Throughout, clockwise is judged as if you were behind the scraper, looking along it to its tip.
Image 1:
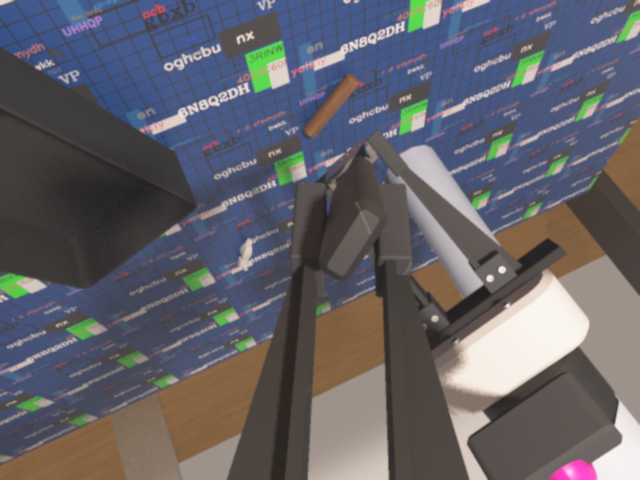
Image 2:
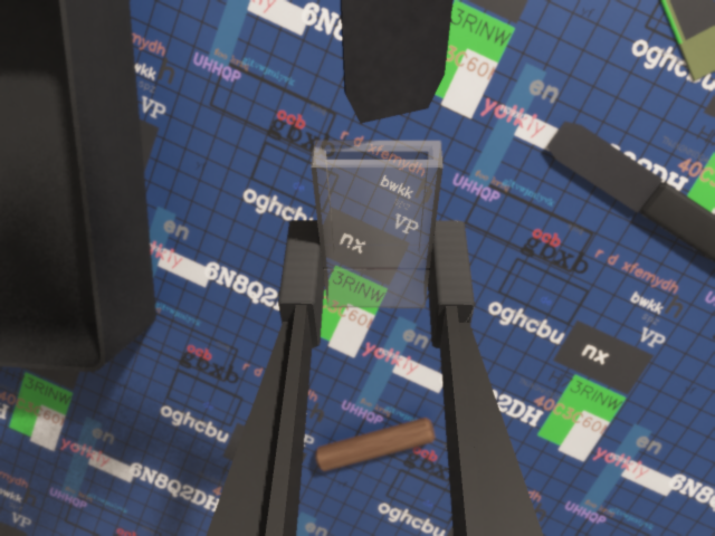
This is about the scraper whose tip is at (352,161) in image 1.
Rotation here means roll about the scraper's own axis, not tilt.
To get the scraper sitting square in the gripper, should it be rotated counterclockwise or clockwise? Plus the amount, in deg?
31° counterclockwise
